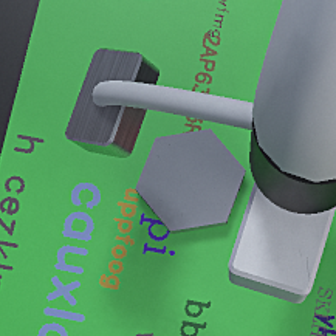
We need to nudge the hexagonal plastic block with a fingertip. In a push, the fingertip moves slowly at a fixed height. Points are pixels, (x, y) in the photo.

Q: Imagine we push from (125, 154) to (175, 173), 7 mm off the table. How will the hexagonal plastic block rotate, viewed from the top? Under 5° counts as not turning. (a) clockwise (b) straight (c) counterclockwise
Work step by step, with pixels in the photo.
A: In the photo, it goes mostly right.
The center of mass is at (190, 181).
The push's line passes through the center of mass.
Pushing right, through the center of mass, slides it with almost no turn.
Answer: b
